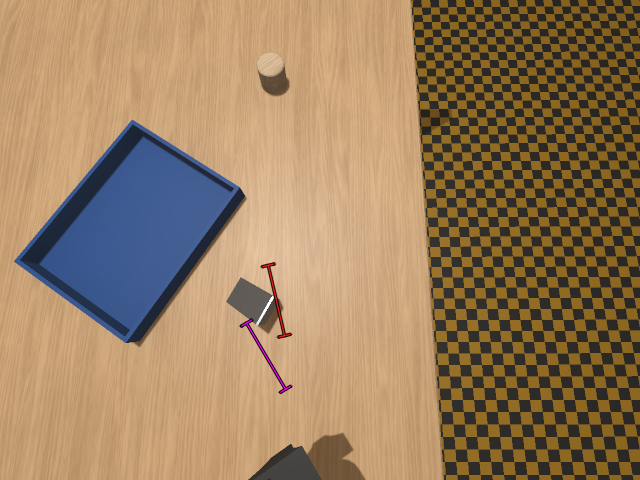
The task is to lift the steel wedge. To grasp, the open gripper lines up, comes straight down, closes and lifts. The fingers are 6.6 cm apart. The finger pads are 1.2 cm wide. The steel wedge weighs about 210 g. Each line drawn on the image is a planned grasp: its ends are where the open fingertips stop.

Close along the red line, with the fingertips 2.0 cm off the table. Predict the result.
It slips out as the fingers close.
